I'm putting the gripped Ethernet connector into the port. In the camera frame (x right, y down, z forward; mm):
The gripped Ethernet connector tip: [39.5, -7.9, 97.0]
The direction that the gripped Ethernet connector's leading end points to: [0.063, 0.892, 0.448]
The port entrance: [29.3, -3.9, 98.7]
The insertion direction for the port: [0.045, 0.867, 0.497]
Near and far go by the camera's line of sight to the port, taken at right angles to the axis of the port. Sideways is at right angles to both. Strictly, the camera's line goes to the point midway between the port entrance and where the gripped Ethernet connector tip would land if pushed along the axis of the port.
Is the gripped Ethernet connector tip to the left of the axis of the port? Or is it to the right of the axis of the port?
right
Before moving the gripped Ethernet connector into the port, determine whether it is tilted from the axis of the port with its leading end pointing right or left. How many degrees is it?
2° right
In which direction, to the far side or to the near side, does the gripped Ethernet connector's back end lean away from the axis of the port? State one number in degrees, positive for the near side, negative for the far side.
-3
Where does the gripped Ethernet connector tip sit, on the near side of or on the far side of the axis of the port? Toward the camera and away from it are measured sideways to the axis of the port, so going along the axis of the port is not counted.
far side
